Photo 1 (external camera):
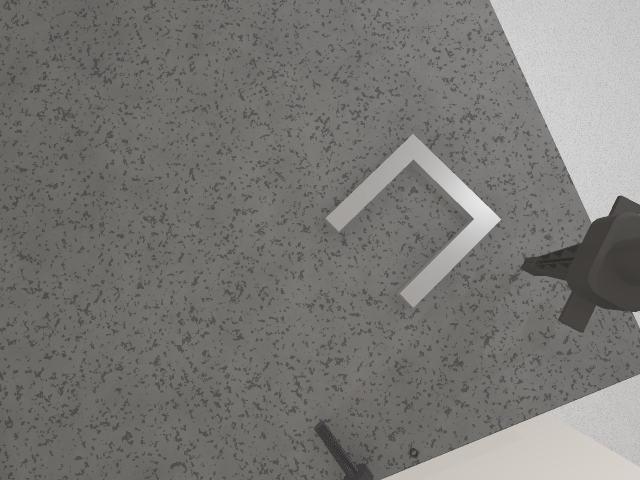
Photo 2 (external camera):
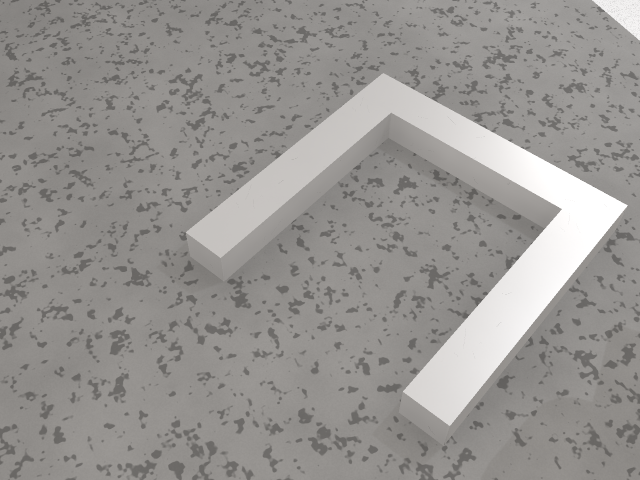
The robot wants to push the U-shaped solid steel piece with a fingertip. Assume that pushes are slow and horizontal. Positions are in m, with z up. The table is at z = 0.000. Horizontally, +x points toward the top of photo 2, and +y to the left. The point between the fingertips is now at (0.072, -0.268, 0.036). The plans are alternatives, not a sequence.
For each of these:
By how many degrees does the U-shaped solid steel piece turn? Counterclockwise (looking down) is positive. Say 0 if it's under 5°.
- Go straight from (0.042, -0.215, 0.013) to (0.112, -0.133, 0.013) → -8
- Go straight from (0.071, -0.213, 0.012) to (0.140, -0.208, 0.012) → 17
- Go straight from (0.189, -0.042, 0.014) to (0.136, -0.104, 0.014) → 11
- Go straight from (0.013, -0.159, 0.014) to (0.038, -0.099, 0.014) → -20
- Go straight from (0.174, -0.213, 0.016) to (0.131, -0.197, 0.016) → -13
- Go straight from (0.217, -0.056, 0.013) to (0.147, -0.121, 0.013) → 0
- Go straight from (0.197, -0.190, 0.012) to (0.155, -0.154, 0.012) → 0
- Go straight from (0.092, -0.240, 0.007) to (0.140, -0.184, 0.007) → 13
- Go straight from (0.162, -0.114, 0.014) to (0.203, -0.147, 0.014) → -7
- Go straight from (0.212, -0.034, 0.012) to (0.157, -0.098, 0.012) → 0
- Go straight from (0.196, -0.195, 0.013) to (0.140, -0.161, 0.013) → -7
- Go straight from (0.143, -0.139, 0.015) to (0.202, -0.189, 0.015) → 0
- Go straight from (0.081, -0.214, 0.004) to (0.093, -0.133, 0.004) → -18
